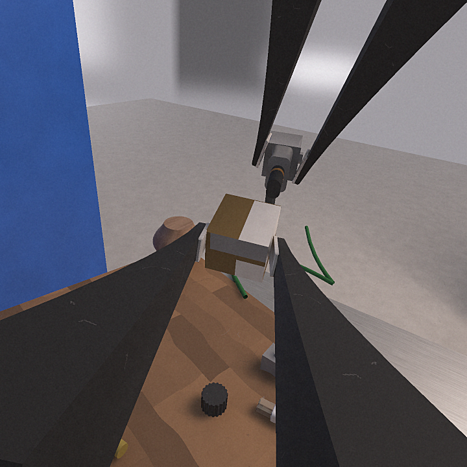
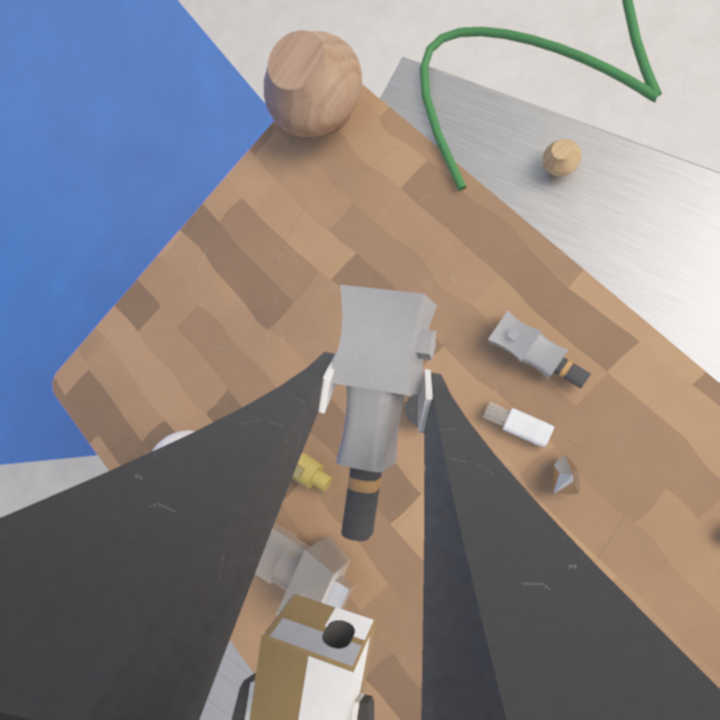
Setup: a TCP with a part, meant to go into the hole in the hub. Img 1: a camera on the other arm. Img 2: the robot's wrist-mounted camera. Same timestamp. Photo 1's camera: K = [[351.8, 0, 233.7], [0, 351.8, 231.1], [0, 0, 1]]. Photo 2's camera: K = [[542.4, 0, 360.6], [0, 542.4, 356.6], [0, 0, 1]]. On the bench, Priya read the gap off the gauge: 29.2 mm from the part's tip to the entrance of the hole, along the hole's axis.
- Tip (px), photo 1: (273,189)
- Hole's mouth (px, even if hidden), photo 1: (261,219)
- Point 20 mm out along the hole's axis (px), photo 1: (270,195)
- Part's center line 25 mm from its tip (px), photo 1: (278,171)
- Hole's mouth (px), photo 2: (338,633)
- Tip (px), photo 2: (357,534)
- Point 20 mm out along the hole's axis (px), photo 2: (350,568)
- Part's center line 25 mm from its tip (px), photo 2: (370,443)
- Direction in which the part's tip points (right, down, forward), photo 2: [-0.14, 0.99, 0.01]
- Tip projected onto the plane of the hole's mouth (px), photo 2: (340,629)
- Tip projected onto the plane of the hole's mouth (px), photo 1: (261,221)
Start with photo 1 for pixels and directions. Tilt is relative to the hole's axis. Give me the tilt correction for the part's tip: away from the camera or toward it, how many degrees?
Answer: Away from the camera, 9°
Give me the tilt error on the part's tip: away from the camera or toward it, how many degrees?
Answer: Toward the camera, 9°
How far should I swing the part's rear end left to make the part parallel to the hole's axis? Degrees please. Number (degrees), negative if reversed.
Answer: -2
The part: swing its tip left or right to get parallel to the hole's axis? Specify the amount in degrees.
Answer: Left, 2°
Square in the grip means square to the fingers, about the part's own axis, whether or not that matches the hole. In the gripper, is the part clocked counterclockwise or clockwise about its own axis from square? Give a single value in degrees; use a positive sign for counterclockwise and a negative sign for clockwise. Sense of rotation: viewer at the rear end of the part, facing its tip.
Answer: -14
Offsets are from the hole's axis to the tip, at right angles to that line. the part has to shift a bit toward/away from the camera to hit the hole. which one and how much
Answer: toward, 2 mm
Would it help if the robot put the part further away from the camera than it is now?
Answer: No
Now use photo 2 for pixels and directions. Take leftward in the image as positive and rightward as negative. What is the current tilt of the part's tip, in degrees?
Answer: -2°
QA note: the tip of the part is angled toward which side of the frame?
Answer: Right
